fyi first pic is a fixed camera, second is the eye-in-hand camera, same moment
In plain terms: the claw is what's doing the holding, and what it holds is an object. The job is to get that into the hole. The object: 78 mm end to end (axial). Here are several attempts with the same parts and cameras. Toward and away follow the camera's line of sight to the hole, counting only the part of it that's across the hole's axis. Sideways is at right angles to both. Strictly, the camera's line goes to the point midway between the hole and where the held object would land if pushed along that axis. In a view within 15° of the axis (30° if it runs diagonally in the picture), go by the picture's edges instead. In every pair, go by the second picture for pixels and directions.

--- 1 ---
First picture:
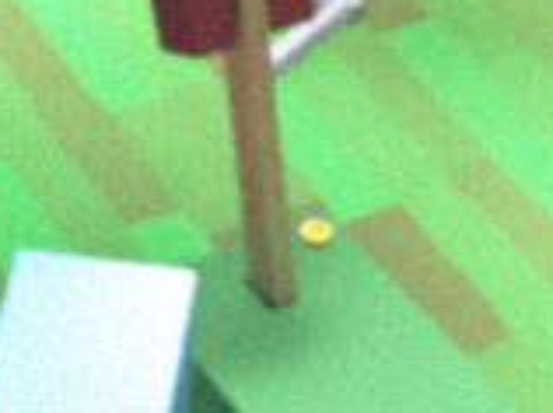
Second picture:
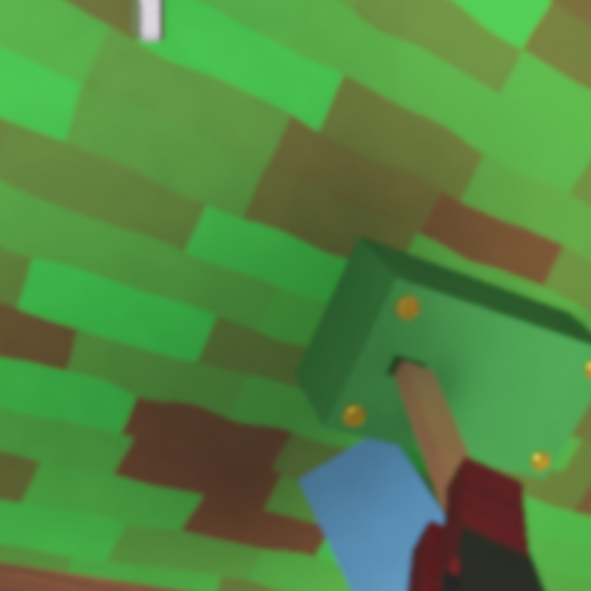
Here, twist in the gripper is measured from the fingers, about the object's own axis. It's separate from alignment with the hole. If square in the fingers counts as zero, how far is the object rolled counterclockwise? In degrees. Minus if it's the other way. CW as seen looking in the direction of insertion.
-1
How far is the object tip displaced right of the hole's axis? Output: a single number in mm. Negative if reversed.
0.7
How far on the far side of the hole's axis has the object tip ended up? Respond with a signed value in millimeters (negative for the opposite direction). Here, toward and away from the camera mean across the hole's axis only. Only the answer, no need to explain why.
1.3
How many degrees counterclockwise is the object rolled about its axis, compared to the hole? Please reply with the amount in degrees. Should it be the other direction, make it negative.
-1
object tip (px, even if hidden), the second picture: (413, 372)

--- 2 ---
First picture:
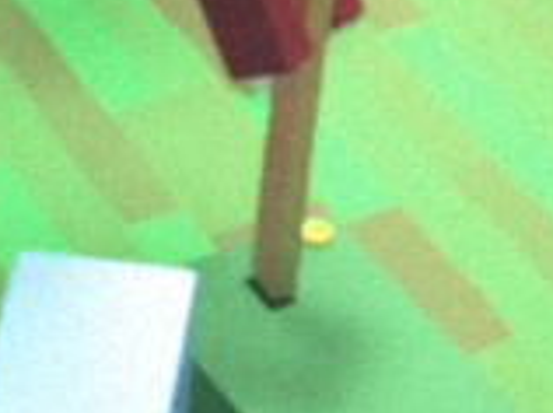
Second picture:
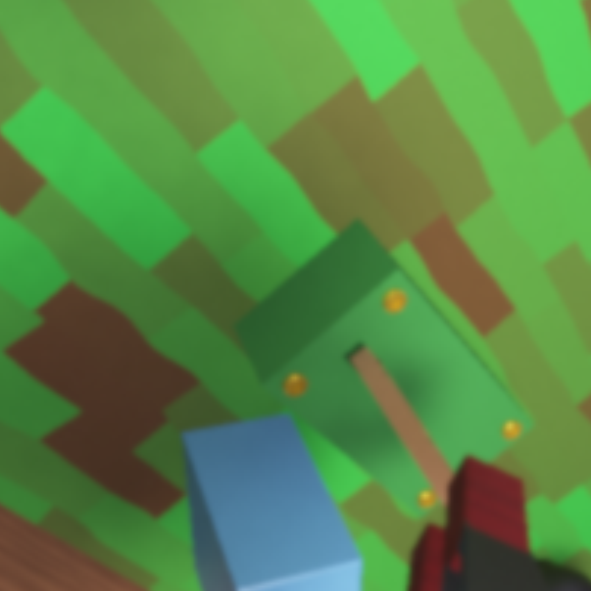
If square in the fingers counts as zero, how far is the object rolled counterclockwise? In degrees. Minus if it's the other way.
-30
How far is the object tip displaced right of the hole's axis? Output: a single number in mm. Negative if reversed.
0.5
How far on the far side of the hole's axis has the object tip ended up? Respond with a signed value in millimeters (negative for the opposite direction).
-0.1
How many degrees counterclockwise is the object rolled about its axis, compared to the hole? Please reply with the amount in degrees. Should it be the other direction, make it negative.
-4
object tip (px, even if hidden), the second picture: (366, 361)

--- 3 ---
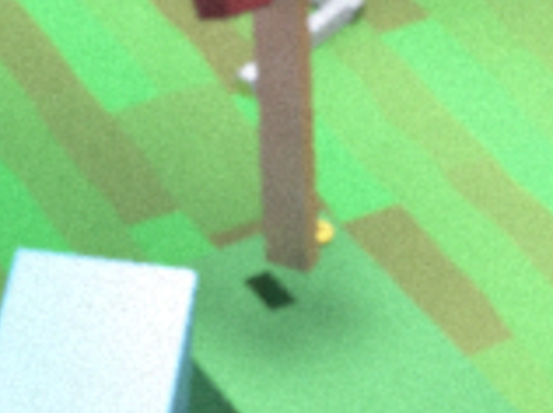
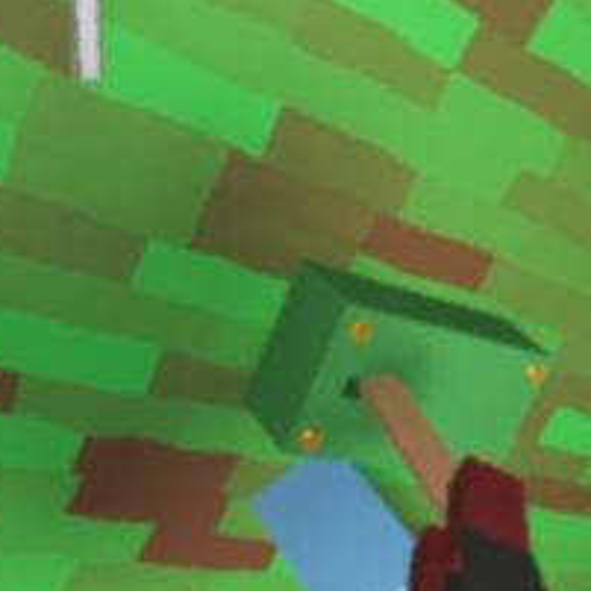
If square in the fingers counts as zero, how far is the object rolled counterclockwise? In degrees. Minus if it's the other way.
29
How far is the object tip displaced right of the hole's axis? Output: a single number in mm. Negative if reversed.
3.8
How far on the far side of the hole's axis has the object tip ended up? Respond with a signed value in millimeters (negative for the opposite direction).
-2.0
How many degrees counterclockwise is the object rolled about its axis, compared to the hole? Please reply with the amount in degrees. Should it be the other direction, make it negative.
29
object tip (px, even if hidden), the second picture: (376, 383)

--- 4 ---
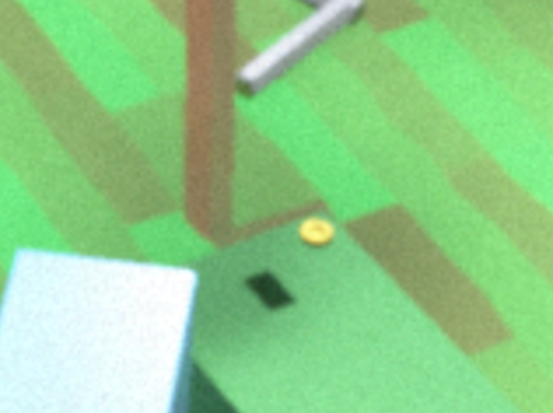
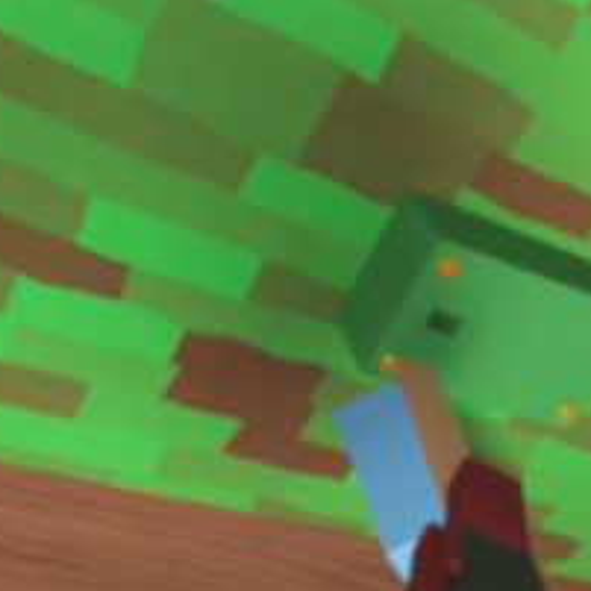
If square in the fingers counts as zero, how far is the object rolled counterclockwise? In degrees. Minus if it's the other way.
-1
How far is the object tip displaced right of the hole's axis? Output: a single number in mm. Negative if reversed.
-11.5
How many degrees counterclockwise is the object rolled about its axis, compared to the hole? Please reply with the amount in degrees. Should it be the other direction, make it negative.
0
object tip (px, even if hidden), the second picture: (414, 368)
